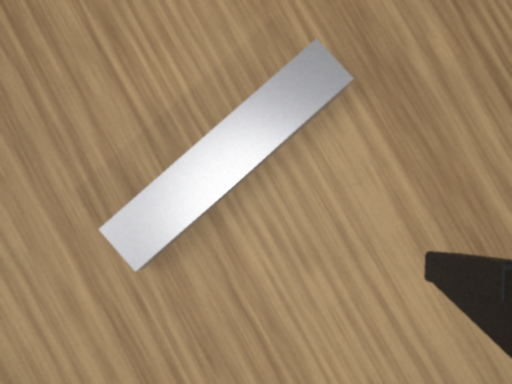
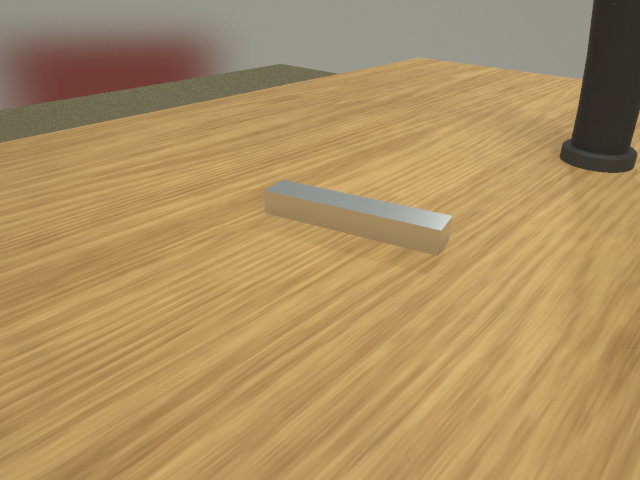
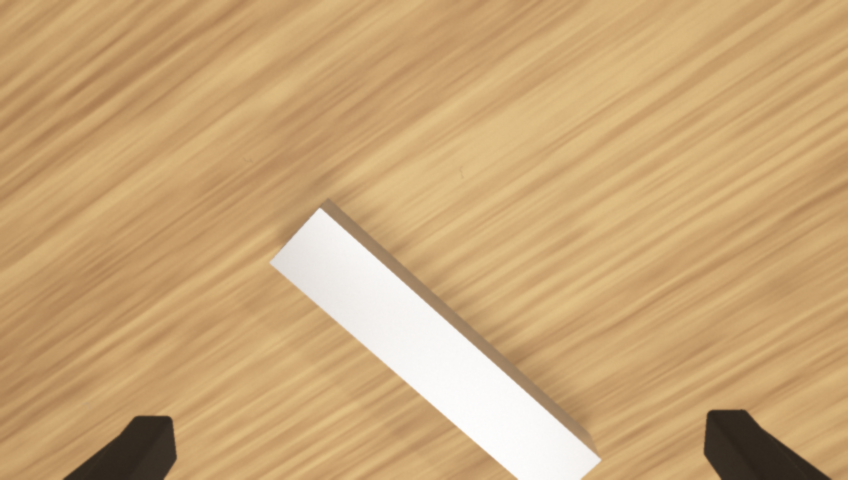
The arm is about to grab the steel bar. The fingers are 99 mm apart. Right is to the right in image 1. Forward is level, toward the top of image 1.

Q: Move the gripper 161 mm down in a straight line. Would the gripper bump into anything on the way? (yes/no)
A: no
